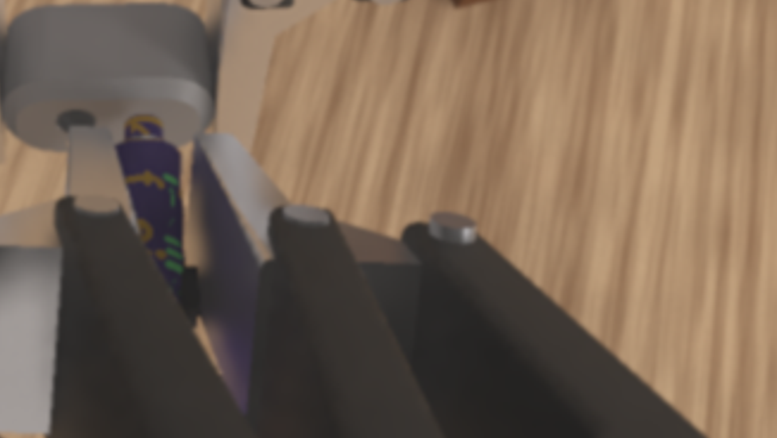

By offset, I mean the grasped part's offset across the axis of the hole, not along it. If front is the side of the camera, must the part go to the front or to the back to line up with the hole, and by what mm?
To the back, 4 mm.

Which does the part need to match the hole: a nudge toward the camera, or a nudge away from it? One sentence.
It needs a nudge away from the camera.

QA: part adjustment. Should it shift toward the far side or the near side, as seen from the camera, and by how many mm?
Far side, 4 mm

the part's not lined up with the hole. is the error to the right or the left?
to the right
